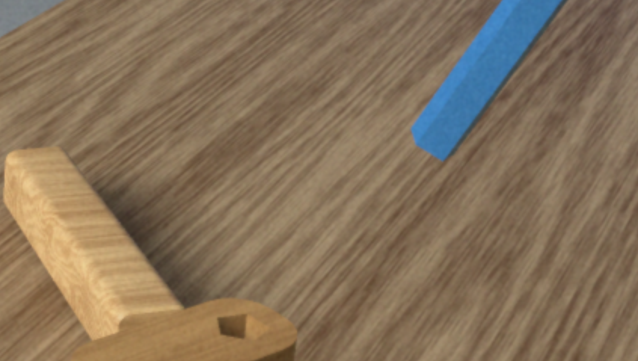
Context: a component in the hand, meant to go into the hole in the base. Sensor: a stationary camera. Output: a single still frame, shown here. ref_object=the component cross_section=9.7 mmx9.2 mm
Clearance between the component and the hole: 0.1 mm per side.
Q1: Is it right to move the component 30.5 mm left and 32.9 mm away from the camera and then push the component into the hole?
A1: Not yet. That move goes the wrong way. Swing the component's tail end 24.5° left and 3.1° away from the camera, pivoting on its tip. Move the component 30.5 mm left and 32.9 mm towards the camera. Then push it straight in.
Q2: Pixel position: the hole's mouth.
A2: (241, 326)
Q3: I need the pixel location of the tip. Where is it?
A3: (431, 144)
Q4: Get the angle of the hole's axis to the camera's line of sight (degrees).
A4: 60.4
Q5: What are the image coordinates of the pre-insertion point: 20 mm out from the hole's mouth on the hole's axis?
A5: (252, 230)
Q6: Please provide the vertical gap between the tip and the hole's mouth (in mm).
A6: 27.2
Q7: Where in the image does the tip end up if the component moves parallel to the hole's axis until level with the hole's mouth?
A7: (412, 269)
